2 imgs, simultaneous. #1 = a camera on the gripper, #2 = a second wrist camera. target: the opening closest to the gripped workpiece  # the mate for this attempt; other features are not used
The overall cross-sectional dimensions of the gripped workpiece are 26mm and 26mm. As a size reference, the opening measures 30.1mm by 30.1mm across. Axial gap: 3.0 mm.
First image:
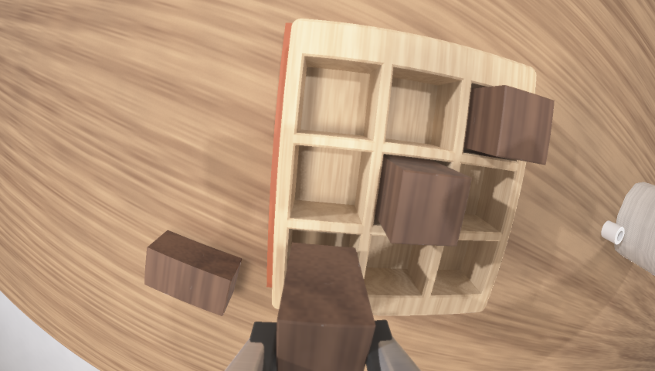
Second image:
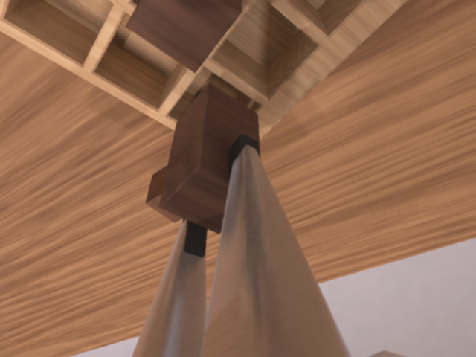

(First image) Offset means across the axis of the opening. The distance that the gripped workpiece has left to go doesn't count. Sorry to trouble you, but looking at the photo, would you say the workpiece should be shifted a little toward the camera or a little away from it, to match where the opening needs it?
toward
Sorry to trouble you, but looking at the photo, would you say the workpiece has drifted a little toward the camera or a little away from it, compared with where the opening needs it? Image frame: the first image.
away
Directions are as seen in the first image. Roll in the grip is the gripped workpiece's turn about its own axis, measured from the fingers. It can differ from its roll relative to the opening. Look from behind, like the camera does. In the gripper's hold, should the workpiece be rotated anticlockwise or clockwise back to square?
It should be rotated anticlockwise by 6 degrees.
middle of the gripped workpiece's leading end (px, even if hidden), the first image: (320, 271)
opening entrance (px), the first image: (321, 264)
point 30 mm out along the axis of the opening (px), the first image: (322, 305)
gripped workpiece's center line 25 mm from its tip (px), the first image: (321, 306)
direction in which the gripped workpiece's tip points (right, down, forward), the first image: [-0.03, -0.23, 0.97]
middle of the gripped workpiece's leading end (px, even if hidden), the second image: (216, 117)
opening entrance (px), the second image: (213, 111)
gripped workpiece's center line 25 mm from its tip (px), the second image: (213, 154)
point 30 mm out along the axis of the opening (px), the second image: (209, 155)
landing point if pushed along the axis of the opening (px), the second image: (217, 113)
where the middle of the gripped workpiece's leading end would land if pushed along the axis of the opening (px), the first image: (320, 268)
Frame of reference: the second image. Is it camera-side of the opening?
No.
